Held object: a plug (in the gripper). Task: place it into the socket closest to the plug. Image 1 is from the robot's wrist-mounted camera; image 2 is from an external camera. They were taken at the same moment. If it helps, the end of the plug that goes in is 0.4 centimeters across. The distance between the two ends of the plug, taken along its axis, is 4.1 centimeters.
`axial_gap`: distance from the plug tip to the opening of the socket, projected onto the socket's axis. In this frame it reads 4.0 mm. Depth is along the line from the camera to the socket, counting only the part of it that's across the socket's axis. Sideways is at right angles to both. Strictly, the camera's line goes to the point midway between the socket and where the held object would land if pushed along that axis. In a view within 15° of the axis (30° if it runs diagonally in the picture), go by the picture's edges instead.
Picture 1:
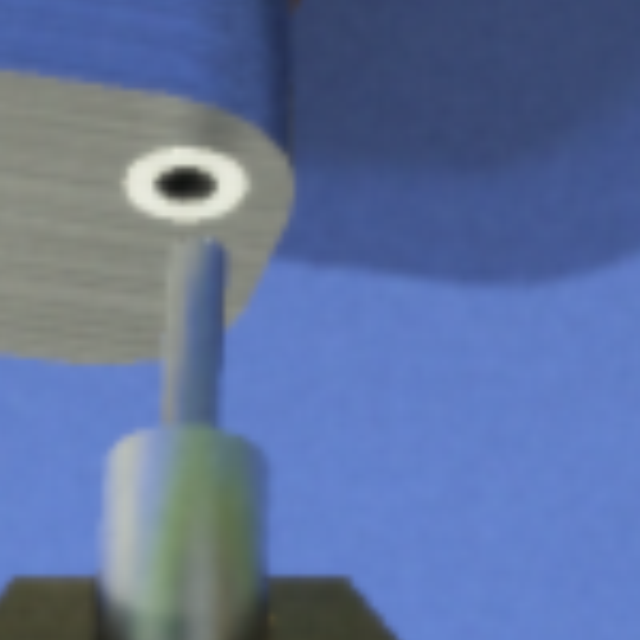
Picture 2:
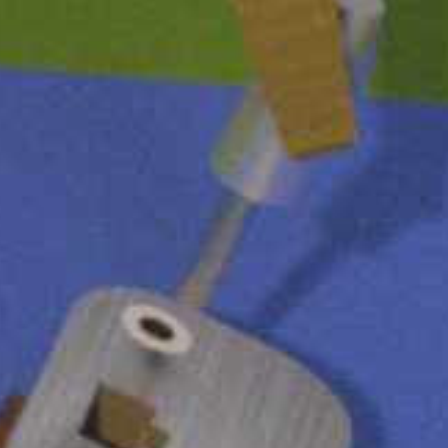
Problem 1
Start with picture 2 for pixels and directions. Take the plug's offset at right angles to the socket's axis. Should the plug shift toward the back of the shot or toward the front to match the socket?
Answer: Toward the front
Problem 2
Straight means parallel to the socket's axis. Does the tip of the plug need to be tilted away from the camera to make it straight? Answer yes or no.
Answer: no
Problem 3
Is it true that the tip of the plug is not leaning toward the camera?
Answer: Yes
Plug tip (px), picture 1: [198, 247]
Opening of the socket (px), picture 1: [186, 184]
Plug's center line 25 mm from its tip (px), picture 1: [183, 561]
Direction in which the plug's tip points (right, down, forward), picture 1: [0.05, -0.74, 0.67]
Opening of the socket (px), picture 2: [156, 329]
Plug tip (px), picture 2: [186, 302]
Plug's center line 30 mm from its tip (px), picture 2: [304, 84]
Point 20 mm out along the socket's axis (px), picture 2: [234, 186]
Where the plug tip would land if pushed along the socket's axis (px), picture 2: [171, 330]
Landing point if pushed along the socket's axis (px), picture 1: [198, 199]
